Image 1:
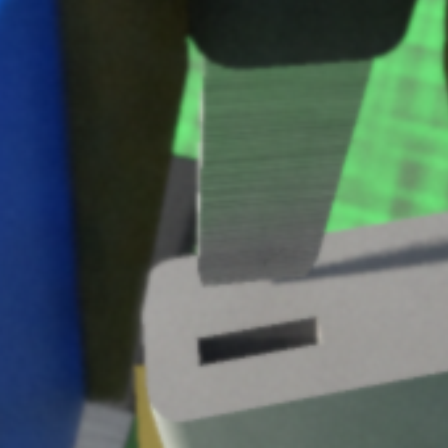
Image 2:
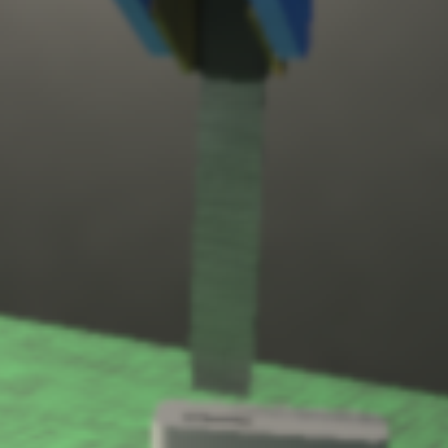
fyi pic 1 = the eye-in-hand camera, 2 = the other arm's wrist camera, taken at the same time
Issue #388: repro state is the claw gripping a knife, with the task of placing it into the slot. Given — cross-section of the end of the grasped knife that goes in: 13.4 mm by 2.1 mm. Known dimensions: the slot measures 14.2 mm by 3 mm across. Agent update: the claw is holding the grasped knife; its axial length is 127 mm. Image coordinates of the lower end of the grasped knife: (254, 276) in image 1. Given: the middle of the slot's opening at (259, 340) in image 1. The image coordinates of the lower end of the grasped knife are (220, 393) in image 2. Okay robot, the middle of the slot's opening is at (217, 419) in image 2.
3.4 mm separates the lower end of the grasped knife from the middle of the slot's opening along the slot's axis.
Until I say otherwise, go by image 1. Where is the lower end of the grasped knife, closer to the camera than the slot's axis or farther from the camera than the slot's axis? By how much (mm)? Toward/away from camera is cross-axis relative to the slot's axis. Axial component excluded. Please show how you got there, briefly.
Image 1: leading end at (254, 276), slot at (259, 340)
Image 2: leading end at (220, 393), slot at (217, 419)
Let g be the gap along the axis, d the offset away from image 1's camera, and s the offset to the right in image 1
s ≈ 0.1 mm
In image 1 it looks 6.7 mm out along the axis: 0.32 g + 0.95 d = 6.7
In image 2 it looks 5.0 mm out along the axis: 0.96 g + 0.29 d - 0.03 s = 5.0
Solving: g = 3.4 mm, d = 5.9 mm
Final answer: Farther, 5.9 mm
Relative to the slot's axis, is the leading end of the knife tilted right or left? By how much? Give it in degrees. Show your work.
Leading end at (254, 276)
50 mm back along its center line: (281, 96)
If it were straight, that would be at (231, 45)
The difference has a component of 44.0 px right
At about 11.82 px/mm, that's 44.0 / 11.82 = 3.7 mm
Its tail end leans asin(3.7 / 50) = 4° that way, so its leading end points left
Final answer: Left, 4°
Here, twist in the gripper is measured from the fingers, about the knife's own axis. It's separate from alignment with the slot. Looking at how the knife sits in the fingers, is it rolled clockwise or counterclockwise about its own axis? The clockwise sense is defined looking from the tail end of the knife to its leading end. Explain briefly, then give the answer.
Across its leading end, its midline runs from (202, 282) to (305, 271)
Square in the fingers, that would run from (202, 275) to (305, 278)
So it's rolled about 7° counterclockwise
Final answer: Counterclockwise
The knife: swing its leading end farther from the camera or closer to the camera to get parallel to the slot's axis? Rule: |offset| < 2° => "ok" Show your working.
If it were straight, the knife would be seen about 22° from end-on
It's seen about 16° from end-on
Its tail end leans 22 - 16 = 6° closer to the camera, so its leading end points farther from the camera
Final answer: Closer
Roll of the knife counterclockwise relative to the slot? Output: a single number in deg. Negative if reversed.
-3
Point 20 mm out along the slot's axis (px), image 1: (252, 271)
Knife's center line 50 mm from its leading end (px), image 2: (229, 153)
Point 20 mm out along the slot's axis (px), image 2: (215, 317)
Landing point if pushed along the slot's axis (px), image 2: (220, 410)
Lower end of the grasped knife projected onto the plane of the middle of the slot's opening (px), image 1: (255, 288)
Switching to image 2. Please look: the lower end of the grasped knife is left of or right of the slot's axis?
Right
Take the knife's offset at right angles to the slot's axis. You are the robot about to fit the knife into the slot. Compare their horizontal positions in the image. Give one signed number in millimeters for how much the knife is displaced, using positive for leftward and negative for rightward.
-0.7 mm
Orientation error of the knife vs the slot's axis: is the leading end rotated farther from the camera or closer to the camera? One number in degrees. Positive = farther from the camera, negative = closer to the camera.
6
